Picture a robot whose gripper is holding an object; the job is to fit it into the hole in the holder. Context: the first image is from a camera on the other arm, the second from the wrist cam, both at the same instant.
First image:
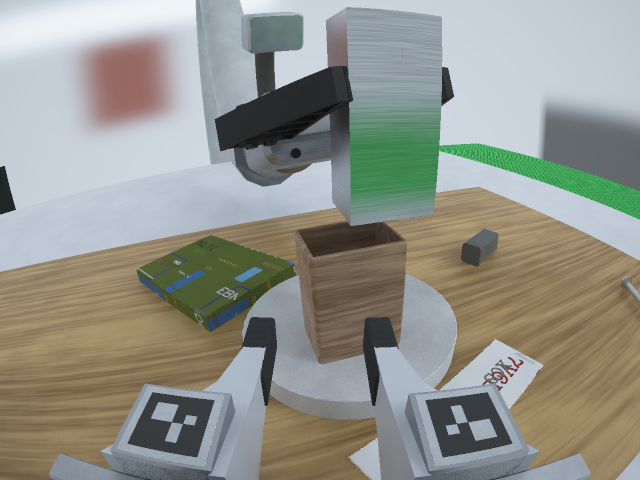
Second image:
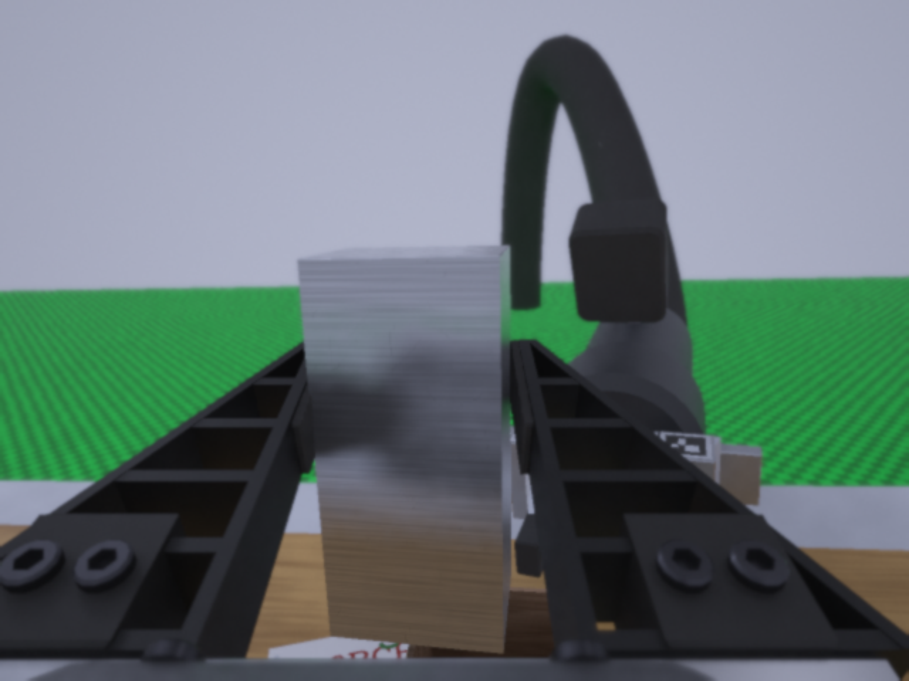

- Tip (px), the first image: (381, 208)
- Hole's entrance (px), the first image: (348, 235)
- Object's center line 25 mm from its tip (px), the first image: (382, 143)
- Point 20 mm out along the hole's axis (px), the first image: (346, 182)
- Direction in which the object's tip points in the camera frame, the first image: [0.04, 0.89, 0.46]
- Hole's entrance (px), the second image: (499, 632)
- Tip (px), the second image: (428, 602)
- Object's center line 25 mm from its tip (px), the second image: (423, 488)
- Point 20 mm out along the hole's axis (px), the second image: (498, 549)
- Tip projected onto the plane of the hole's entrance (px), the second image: (429, 633)
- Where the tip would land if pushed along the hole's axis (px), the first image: (381, 227)

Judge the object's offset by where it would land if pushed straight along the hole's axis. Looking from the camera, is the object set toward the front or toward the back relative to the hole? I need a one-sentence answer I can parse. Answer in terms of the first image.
It is set toward the back.

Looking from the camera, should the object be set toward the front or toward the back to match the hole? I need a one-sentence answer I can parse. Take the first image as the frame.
It should be set toward the front.

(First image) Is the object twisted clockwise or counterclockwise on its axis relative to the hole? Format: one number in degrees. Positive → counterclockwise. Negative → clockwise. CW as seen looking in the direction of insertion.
-2.4

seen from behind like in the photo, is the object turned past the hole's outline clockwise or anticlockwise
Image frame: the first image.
clockwise

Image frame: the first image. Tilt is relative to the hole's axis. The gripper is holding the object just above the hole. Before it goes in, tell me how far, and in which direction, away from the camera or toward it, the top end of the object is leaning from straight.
3.3 degrees, toward the camera

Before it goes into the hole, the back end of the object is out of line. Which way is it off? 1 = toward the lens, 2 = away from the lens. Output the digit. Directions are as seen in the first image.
1

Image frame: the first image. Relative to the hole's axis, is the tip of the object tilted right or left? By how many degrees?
1.8° left

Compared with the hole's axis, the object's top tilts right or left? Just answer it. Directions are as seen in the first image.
Right

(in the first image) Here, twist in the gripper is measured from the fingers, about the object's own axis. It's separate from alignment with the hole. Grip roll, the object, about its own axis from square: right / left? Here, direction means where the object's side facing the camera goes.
Left

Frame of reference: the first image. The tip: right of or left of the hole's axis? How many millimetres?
13 mm right

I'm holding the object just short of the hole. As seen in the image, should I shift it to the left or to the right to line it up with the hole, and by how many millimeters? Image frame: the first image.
To the left, 13 mm

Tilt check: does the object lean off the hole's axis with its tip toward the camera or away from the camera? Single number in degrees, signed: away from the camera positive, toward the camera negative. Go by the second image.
-3.8

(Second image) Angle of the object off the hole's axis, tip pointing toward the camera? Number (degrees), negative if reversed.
3.8
